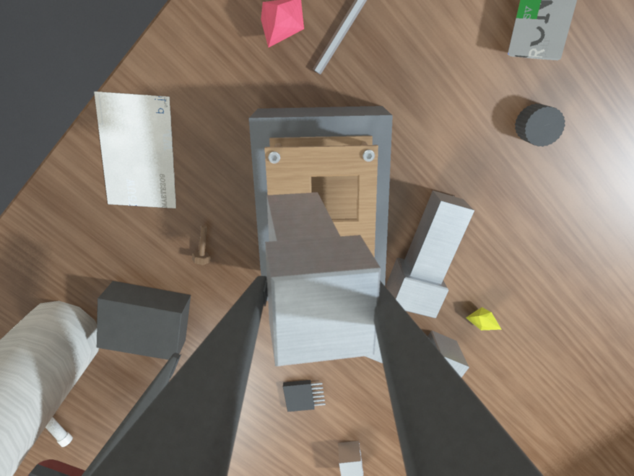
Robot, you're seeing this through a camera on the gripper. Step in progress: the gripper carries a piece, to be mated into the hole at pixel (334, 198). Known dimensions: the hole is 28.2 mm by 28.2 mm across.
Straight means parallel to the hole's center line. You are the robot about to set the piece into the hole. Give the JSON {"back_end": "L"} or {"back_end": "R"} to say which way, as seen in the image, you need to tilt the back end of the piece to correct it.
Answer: {"back_end": "L"}

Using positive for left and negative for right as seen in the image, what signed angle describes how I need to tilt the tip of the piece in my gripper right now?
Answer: -10°

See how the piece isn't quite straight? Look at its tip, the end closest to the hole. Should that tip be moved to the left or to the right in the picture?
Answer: Right

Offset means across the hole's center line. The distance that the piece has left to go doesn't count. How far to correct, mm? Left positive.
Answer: -23.4 mm

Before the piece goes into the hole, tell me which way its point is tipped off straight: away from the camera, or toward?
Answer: Toward

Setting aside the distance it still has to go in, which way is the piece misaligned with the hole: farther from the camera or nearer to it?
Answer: Nearer

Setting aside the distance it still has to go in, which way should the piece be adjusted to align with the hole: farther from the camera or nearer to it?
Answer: Farther

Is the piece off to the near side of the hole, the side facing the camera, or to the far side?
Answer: near
